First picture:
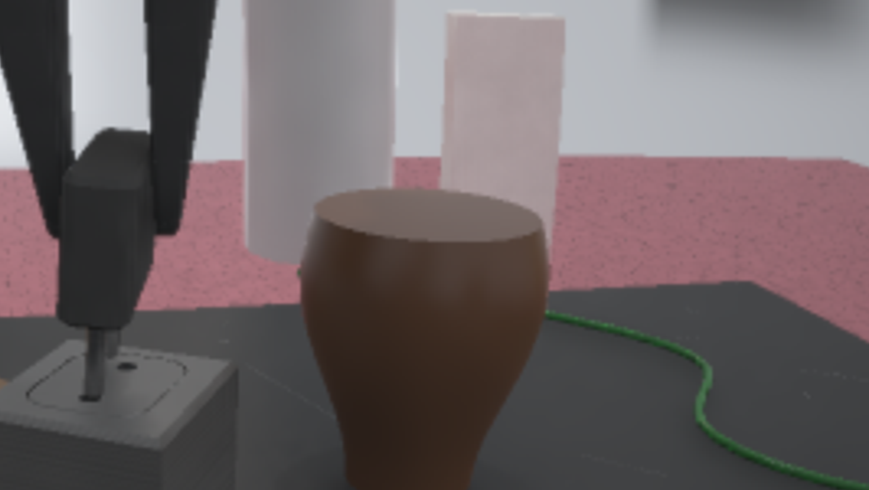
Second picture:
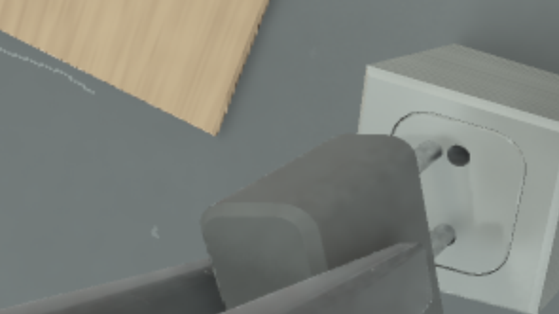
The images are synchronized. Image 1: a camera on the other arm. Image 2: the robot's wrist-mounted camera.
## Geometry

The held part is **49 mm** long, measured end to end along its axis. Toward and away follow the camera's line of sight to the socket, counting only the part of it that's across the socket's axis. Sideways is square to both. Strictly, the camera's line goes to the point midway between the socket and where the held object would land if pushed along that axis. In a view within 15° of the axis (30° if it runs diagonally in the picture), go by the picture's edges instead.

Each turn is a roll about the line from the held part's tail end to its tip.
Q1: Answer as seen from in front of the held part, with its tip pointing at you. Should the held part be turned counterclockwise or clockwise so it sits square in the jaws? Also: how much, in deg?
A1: clockwise, 4.2°

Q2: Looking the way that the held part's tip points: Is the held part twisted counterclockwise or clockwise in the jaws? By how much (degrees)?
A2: clockwise, 4.2°
